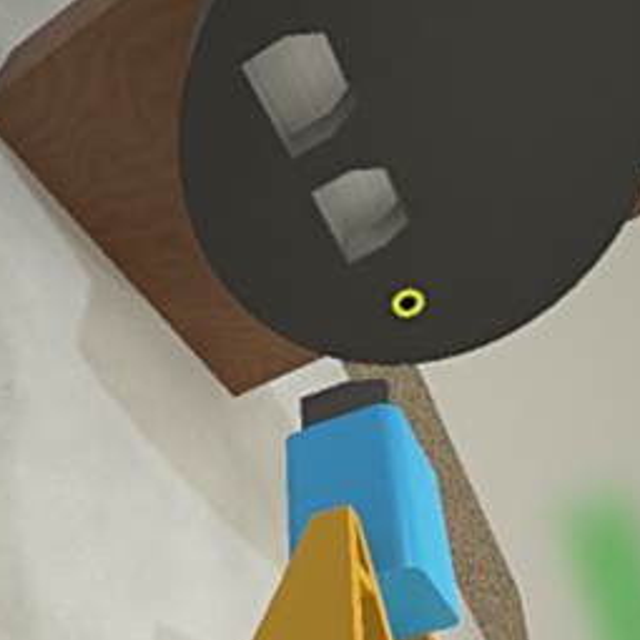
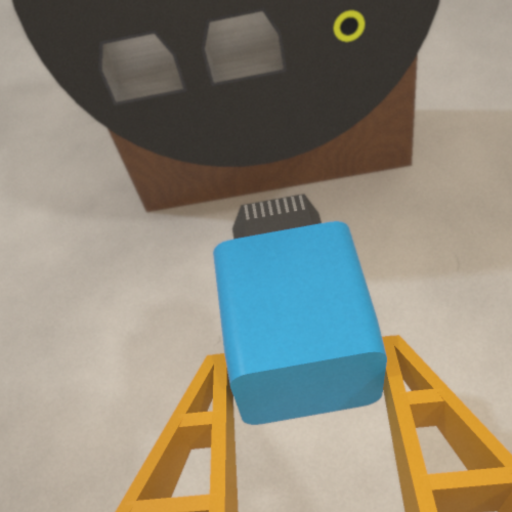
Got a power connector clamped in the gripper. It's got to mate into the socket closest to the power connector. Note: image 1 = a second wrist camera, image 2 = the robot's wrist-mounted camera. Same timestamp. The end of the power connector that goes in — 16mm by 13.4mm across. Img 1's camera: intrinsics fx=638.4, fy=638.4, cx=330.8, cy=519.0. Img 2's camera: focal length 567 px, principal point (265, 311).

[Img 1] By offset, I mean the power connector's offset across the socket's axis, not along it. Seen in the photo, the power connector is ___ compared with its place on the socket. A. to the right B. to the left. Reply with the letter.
B
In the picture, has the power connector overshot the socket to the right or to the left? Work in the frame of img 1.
It has overshot to the left.
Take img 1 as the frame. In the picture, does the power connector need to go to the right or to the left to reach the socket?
It needs to go to the right.
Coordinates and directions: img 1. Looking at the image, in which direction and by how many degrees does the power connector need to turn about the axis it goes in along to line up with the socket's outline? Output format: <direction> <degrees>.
counterclockwise 3
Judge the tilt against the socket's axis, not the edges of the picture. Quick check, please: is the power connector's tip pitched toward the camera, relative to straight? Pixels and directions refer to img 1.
Yes
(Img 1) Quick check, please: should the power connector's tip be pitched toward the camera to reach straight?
No
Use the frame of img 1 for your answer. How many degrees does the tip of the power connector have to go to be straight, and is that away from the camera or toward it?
4°, away from the camera
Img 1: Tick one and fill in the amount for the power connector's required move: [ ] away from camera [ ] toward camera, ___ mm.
Toward camera, 4.5 mm
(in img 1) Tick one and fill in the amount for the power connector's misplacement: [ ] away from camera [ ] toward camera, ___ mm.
Away from camera, 4.5 mm
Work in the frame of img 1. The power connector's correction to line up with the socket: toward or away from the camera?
Toward
